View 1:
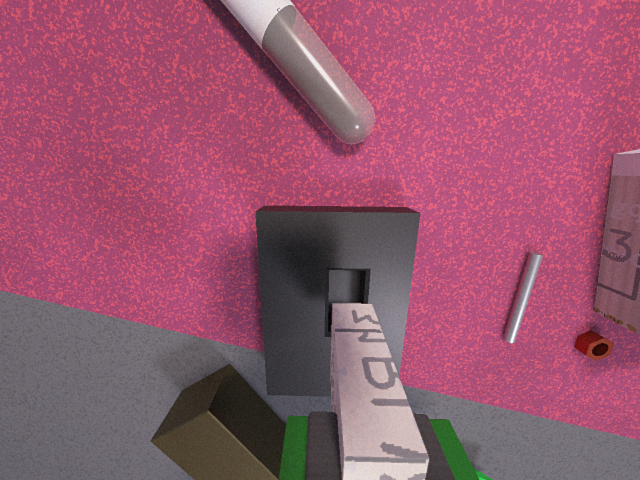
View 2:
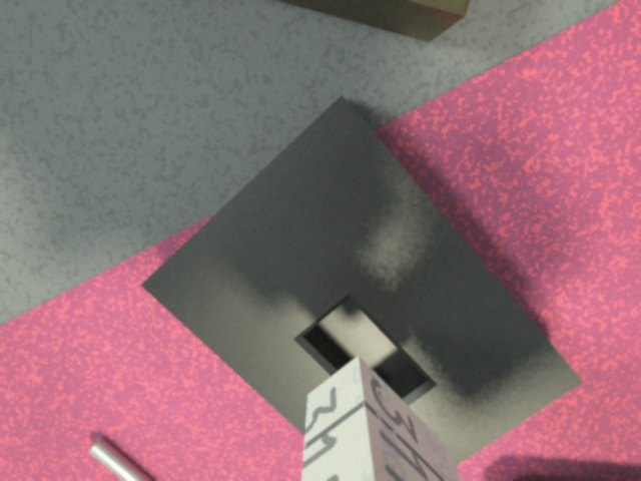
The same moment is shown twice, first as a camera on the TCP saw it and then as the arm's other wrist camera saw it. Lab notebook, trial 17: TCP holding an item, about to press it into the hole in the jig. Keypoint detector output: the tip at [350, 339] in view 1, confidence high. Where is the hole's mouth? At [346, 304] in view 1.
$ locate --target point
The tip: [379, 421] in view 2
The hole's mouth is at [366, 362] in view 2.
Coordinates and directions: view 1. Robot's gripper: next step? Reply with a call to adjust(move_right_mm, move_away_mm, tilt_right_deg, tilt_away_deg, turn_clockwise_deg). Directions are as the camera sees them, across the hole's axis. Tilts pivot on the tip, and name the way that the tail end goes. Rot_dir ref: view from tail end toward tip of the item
adjust(1.1, 0.1, 0, 0, 0)
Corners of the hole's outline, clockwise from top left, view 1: [329, 271], [366, 272], [362, 334], [327, 334]
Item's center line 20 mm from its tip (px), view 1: [357, 386]
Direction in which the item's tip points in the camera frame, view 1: [0.02, -0.28, 0.96]
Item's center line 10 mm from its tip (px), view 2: [386, 458]
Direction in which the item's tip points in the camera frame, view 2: [0.02, -0.28, 0.96]
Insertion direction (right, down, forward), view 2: [0.02, -0.28, 0.96]
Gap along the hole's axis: 24.0 mm
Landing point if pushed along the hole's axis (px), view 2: [369, 359]
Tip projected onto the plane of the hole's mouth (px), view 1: [344, 304]
